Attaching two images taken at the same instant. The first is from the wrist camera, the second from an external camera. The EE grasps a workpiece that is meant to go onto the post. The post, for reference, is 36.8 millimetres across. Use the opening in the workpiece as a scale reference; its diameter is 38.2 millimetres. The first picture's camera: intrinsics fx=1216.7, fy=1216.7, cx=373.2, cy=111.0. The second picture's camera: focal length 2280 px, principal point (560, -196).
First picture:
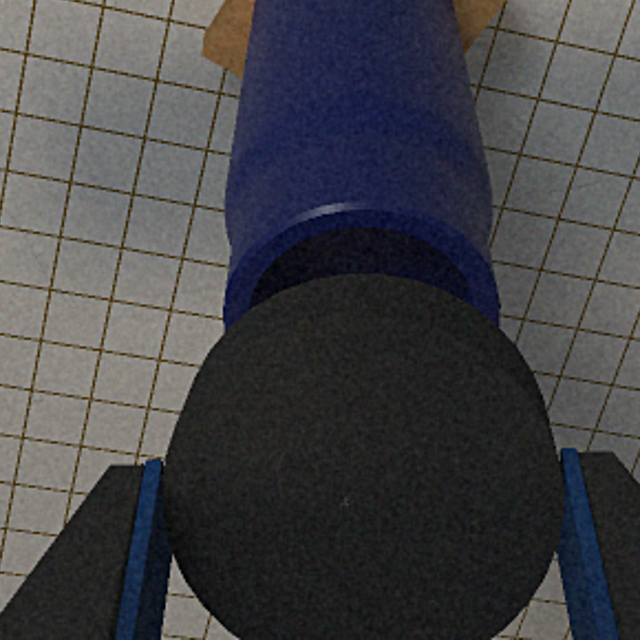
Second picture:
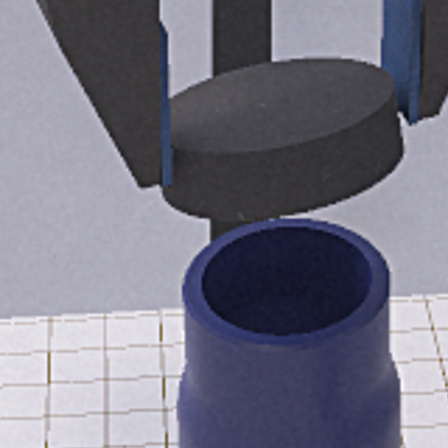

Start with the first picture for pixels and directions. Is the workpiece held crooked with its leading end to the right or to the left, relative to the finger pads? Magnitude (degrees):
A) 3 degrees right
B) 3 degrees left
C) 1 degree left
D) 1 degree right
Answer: A
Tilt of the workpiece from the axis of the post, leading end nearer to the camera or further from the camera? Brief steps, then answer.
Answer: Leading end at (365, 447)
10 mm back along its center line: (362, 492)
If it were straight, that would be at (367, 513)
The difference has a component of 18.6 px nearer to the camera
At about 6.81 px/mm, that's 18.6 / 6.81 = 2.7 mm
Its back end leans asin(2.7 / 10) = 16° that way, so its leading end points further from the camera
Final answer: Further
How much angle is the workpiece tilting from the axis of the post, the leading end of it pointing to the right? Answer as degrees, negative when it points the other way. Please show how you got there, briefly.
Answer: Leading end at (365, 447)
10 mm back along its center line: (362, 492)
If it were straight, that would be at (367, 513)
The difference has a component of 4.4 px to the left
At about 9.34 px/mm, that's 4.4 / 9.34 = 0.5 mm
Its back end leans asin(0.5 / 10) = 3° that way, so its leading end points to the right
Final answer: 3
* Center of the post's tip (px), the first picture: (362, 322)
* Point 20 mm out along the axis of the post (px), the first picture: (365, 428)
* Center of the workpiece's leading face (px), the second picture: (283, 168)
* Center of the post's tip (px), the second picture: (287, 279)
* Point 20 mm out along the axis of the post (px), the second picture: (285, 187)
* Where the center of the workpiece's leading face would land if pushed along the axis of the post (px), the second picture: (286, 277)
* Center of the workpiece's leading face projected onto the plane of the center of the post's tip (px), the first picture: (362, 319)
